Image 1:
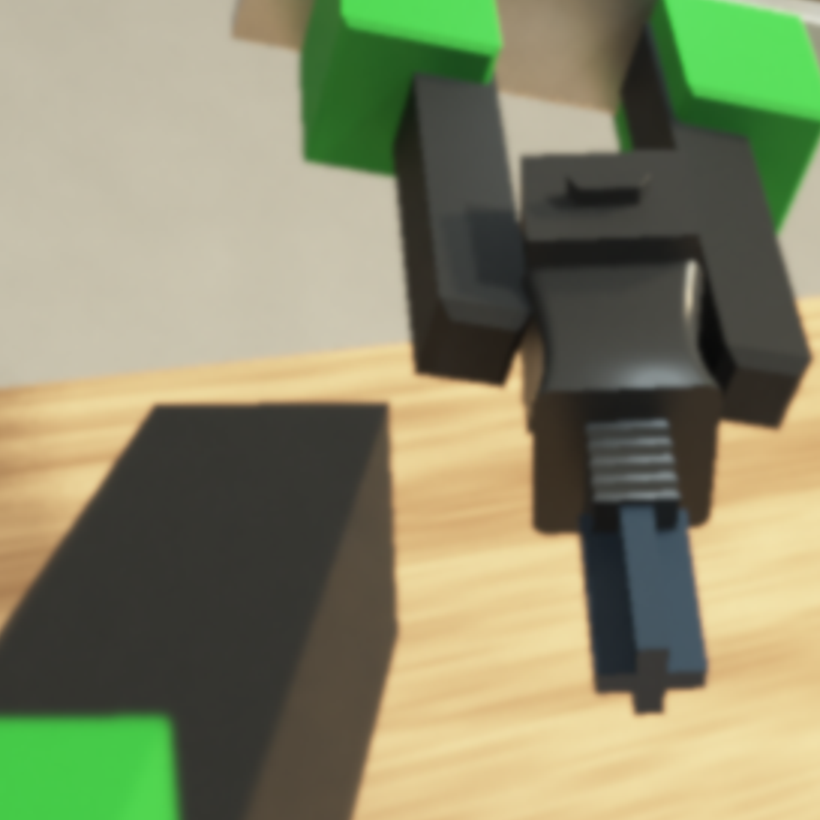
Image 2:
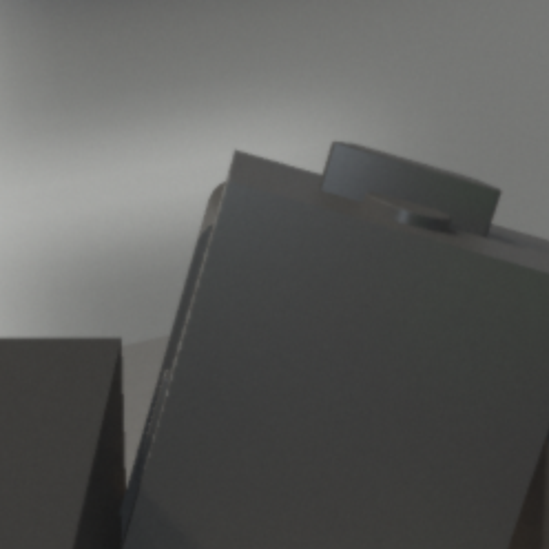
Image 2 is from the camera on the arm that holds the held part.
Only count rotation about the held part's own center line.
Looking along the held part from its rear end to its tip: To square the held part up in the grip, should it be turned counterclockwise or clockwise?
Counterclockwise
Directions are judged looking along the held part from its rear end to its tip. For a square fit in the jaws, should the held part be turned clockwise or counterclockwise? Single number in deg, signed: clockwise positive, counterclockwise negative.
-16
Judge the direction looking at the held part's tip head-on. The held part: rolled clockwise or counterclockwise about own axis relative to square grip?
Counterclockwise
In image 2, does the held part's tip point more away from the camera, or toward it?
Away
